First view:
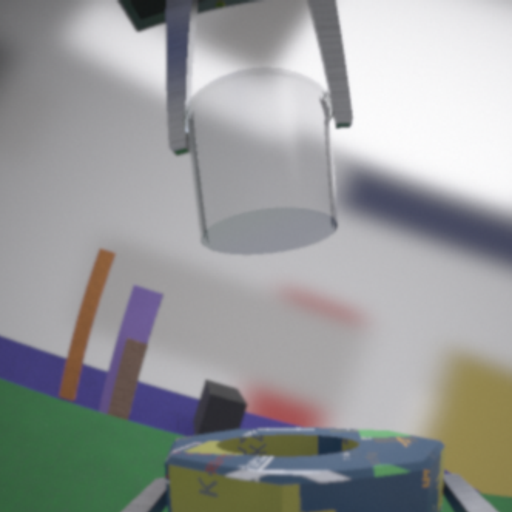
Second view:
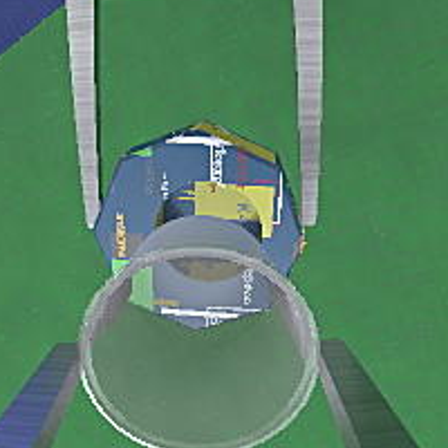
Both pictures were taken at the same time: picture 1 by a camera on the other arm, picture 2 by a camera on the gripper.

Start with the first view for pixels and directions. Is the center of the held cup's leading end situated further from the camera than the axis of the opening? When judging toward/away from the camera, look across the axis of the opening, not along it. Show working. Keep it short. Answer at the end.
The first view: leading end at [269, 234], opening at [287, 443]
The second view: leading end at [200, 284], opening at [208, 233]
Let g be the gap along the axis, d the offset away from the first view's camera, and s the offset to the right in the first view
s ≈ -5.9 mm
In the first view it looks 61.0 mm out along the axis: 0.99 g + 0.15 d = 61.0
In the second view it looks 14.8 mm out along the axis: 0.38 g + 0.85 d + 0.37 s = 14.8
Solving: g = 62.8 mm, d = -8.1 mm
=> No
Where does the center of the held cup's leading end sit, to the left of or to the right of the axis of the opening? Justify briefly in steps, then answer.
Leading end at [269, 234], opening at [287, 443]
Gap along the axis ≈ 63.0 mm
Pushed straight in, it lands at [267, 447]
Its miss has a component of 20.0 px to the left
Scale that way ≈ 3.38 px/mm
Offset = 20.0 / 3.38 = 5.9 mm
=> Left
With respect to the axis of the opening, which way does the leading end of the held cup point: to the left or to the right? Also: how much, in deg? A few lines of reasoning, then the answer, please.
Leading end at [269, 234]
30 mm back along its center line: [261, 152]
If it were straight, that would be at [272, 156]
The difference has a component of 11.2 px to the left
At about 3.05 px/mm, that's 11.2 / 3.05 = 3.7 mm
Its tail end leans asin(3.7 / 30) = 7° that way, so its leading end points to the right
=> 7 degrees right
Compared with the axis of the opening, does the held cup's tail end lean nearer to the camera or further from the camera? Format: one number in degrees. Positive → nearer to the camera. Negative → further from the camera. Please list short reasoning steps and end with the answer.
Leading end at [269, 234]
30 mm back along its center line: [261, 152]
If it were straight, that would be at [272, 156]
The difference has a component of 4.4 px nearer to the camera
At about 1.72 px/mm, that's 4.4 / 1.72 = 2.6 mm
Its tail end leans asin(2.6 / 30) = 5° that way, so its leading end points further from the camera
=> 5
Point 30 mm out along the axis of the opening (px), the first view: [287, 345]
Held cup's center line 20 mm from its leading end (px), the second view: [200, 313]
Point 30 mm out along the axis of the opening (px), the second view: [198, 264]
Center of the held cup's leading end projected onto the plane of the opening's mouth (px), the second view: [219, 213]
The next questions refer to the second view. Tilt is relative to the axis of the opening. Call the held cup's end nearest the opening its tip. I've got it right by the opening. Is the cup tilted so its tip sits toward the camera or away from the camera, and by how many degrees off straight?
Tip away from the camera, 7°
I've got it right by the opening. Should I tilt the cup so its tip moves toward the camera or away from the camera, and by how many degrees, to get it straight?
Tip toward the camera, 7°
